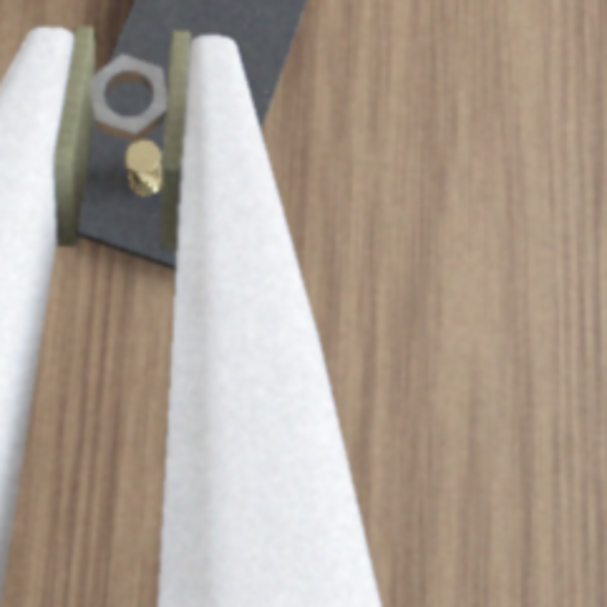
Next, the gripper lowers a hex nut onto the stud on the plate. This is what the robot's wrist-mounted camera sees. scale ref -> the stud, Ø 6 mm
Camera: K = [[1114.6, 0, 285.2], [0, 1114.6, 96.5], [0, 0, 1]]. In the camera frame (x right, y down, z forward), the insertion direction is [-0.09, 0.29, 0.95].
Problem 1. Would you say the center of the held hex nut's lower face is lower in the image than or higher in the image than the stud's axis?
Lower
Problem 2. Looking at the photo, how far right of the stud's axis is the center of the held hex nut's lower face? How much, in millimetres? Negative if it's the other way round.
-0.4
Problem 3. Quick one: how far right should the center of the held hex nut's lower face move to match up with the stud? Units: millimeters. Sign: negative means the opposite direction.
0.4
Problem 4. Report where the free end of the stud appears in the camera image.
(142, 155)
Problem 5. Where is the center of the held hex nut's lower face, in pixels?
(130, 104)
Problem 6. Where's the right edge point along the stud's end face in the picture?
(160, 156)
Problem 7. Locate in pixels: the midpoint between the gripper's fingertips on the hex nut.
(132, 70)
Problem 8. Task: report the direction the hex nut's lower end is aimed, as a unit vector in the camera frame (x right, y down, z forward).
[-0.09, 0.29, 0.95]
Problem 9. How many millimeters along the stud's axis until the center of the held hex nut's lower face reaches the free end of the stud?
Can't tell exactly from nearly end-on: probably 29 to 49 mm. A side view would settle it.
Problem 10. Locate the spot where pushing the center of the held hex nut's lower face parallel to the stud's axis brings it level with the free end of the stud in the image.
(139, 171)
